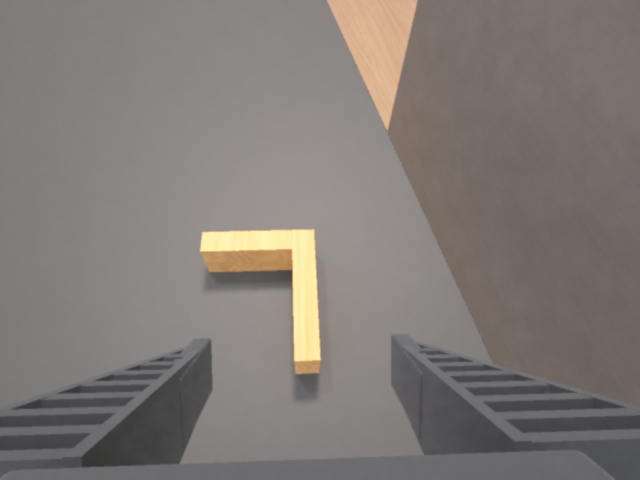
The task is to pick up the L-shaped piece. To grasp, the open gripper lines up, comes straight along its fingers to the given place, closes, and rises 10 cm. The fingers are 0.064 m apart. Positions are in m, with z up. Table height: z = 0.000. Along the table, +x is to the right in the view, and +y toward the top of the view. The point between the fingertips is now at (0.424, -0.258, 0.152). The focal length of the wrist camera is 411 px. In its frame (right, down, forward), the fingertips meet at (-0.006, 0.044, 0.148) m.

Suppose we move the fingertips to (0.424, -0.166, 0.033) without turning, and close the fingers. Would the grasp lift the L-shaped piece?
Yes.

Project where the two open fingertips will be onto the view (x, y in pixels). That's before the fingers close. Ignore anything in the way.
(260, 280) and (349, 278)

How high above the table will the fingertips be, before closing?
0.033 m
